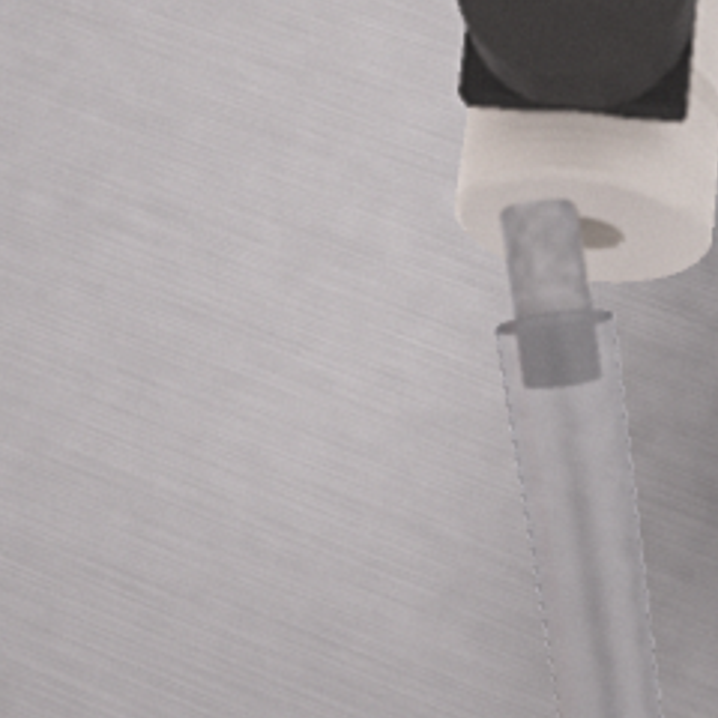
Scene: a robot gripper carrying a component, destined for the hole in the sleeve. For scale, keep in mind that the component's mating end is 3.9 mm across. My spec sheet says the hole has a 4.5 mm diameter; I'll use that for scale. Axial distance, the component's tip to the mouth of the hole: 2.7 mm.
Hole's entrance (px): (583, 234)
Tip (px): (538, 208)
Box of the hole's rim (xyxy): [543, 216, 623, 250]
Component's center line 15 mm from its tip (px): (580, 503)
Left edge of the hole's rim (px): (543, 228)
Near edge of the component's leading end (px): (540, 198)
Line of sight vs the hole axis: 66°
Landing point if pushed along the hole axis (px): (544, 161)
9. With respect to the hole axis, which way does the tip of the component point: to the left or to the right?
Left
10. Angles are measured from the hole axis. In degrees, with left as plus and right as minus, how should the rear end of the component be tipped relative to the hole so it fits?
+15°
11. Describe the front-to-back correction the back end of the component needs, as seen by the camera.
Leaning toward the camera
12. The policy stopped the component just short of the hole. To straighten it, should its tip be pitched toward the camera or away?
Its tip should be pitched away from the camera.
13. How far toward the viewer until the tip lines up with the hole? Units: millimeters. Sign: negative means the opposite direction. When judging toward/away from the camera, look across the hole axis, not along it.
-8.3
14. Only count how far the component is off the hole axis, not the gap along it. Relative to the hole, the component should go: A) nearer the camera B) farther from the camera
B
